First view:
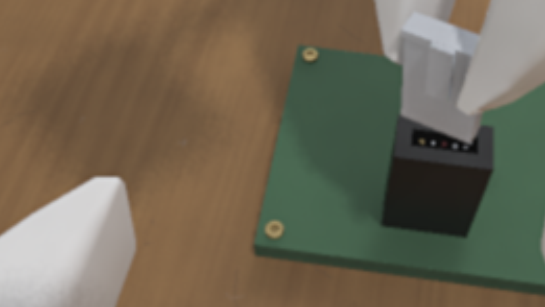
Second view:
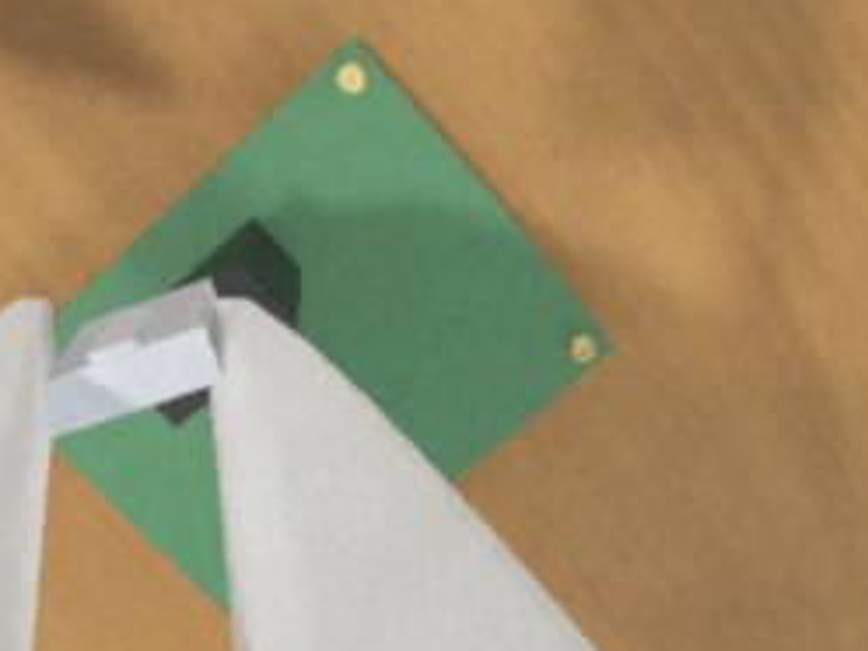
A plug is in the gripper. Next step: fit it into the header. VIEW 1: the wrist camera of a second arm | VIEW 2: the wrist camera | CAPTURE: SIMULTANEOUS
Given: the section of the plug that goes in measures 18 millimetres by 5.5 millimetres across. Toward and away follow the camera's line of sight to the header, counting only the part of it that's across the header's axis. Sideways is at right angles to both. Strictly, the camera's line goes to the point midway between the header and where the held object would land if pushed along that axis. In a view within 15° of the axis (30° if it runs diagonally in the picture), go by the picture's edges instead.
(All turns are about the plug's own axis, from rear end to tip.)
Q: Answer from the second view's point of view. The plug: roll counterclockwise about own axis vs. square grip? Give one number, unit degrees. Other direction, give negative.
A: 21.5
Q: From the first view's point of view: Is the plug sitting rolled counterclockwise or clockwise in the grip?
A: Counterclockwise
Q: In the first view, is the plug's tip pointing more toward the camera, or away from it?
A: Away
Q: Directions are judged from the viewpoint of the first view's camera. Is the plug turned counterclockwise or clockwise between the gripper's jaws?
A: Counterclockwise
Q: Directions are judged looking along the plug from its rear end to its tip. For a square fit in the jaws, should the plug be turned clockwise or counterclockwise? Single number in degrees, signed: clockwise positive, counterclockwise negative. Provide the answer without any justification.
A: 21.5
